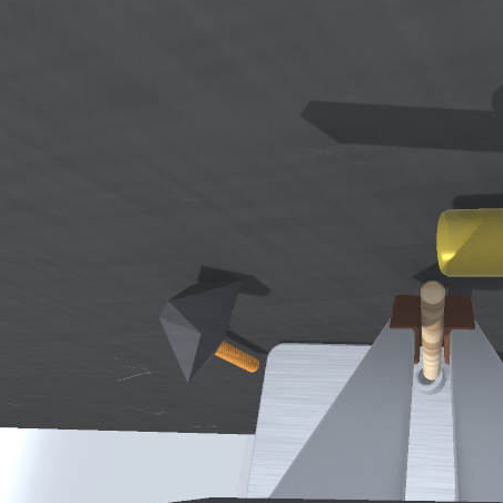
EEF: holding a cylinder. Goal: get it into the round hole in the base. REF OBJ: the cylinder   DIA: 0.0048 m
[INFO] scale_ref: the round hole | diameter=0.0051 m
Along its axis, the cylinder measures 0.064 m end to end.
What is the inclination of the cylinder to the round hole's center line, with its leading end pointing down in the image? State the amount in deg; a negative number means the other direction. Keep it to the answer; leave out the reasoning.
1
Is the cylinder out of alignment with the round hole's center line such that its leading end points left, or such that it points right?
Left
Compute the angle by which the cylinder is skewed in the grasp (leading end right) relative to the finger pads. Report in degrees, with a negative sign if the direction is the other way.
0
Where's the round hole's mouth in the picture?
(426, 375)
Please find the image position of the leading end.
(431, 371)
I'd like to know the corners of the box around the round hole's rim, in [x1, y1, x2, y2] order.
[417, 366, 435, 383]
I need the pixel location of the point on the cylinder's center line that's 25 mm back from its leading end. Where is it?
(432, 347)
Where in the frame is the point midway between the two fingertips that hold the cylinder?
(432, 311)
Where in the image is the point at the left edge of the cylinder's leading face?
(425, 371)
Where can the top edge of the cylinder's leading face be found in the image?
(431, 365)
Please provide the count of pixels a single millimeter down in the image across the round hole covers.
3.4
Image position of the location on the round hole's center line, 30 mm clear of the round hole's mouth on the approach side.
(401, 348)
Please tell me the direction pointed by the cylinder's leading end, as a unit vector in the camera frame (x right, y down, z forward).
[0.01, 0.35, 0.94]
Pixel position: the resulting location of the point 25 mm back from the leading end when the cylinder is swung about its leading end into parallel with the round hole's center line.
(411, 349)
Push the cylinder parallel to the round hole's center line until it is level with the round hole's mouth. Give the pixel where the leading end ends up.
(434, 375)
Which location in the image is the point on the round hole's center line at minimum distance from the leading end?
(423, 371)
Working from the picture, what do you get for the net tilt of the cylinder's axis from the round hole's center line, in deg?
12
